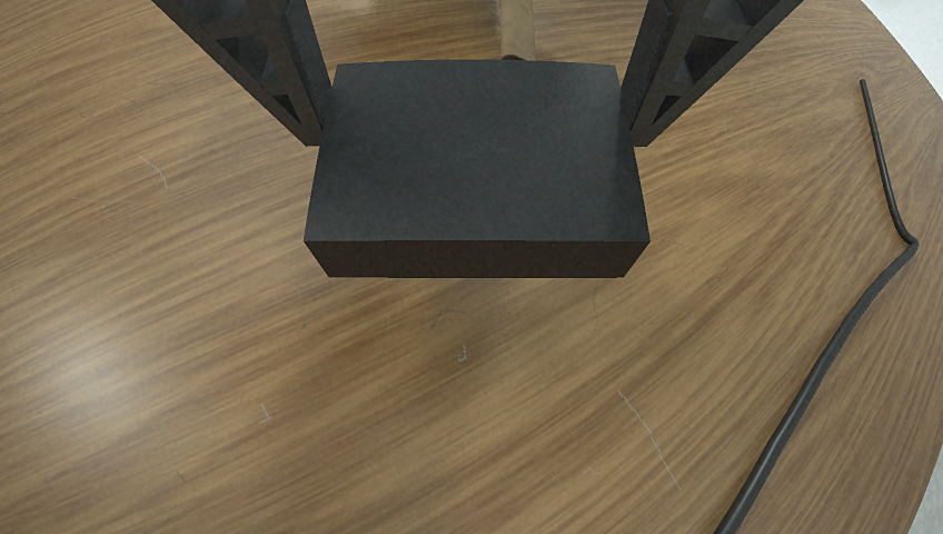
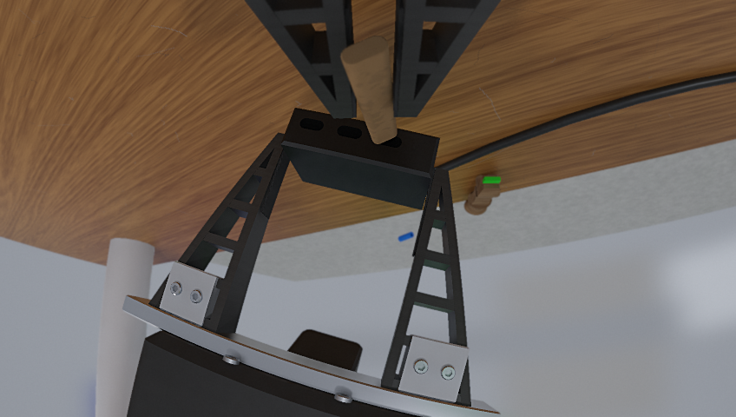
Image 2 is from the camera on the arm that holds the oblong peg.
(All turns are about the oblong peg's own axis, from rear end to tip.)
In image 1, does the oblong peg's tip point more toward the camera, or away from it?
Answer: toward

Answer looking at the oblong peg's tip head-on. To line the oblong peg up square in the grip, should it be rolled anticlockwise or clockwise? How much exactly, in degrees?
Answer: anticlockwise, 22.8°

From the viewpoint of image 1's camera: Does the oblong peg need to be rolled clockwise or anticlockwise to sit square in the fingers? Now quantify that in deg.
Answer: anticlockwise, 22.8°
